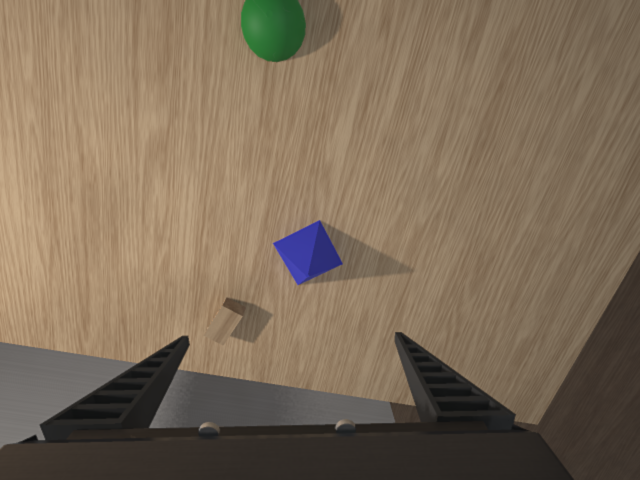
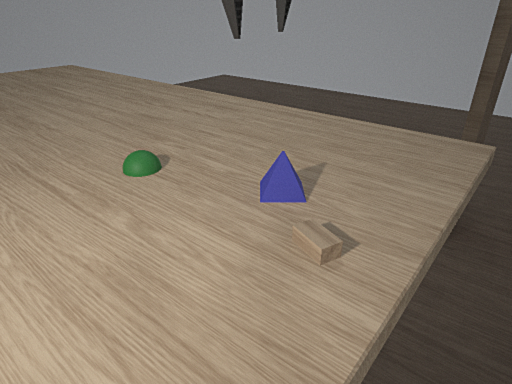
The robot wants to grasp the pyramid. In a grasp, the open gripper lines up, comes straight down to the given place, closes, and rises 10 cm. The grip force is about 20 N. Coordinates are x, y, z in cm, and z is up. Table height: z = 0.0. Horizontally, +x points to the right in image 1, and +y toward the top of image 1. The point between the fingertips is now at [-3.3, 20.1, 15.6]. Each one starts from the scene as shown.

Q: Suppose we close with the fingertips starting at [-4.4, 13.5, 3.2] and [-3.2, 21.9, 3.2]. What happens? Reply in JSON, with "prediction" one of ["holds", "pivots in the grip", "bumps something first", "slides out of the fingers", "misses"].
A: {"prediction": "slides out of the fingers"}

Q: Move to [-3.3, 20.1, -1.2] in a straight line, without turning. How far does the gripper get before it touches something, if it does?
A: About 15.6 cm
